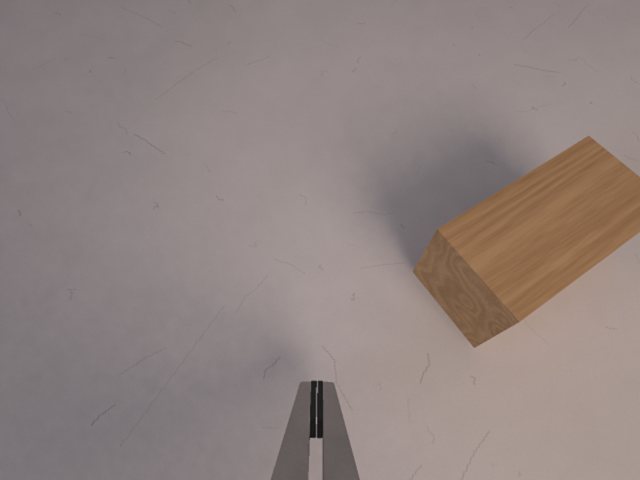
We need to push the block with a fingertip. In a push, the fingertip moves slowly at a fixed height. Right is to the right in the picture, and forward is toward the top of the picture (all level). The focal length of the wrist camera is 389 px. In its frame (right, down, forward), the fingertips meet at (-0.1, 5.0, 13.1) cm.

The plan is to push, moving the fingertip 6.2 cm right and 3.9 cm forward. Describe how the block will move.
It slides along with almost no turn.
